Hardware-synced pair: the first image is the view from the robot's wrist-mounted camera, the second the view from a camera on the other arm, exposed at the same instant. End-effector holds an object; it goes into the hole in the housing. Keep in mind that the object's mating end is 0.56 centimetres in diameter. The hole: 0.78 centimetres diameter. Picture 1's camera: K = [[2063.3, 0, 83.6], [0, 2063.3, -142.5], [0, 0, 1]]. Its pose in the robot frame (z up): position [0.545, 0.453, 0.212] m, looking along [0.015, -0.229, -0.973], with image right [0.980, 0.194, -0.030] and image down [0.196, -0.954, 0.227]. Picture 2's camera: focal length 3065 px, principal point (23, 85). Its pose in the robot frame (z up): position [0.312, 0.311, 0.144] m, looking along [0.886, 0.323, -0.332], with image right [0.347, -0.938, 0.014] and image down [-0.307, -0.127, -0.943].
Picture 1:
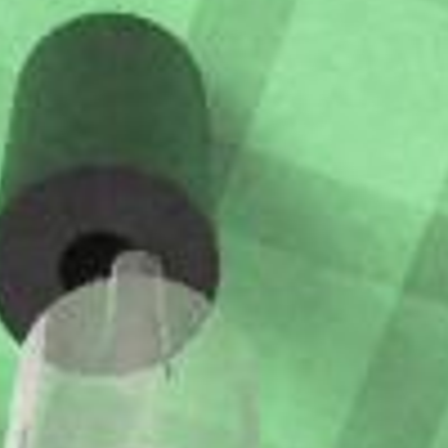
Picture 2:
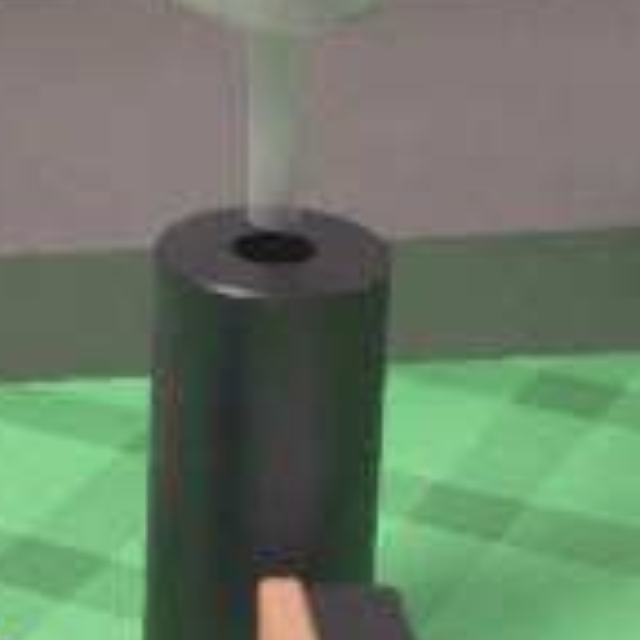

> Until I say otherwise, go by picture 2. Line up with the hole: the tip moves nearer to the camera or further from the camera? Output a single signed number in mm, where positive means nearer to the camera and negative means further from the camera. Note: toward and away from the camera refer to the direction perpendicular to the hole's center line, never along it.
3.2

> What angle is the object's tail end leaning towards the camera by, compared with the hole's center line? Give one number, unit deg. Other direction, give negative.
0.1

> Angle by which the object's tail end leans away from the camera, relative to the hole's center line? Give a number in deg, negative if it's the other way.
-0.1
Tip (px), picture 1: (136, 273)
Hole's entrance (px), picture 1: (101, 271)
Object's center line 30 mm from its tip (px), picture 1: (133, 442)
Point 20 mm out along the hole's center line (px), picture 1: (96, 376)
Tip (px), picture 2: (271, 219)
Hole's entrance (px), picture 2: (273, 248)
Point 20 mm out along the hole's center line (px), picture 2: (283, 34)
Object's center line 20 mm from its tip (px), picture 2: (280, 6)
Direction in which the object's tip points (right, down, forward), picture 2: [-0.01, 0.94, 0.33]
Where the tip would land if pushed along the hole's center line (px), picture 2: (271, 234)
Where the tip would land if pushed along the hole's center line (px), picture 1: (136, 266)

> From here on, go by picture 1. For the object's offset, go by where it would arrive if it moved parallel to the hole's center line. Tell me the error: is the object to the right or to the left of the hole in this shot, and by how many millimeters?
To the right, 3.1 millimeters

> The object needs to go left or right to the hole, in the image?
Left
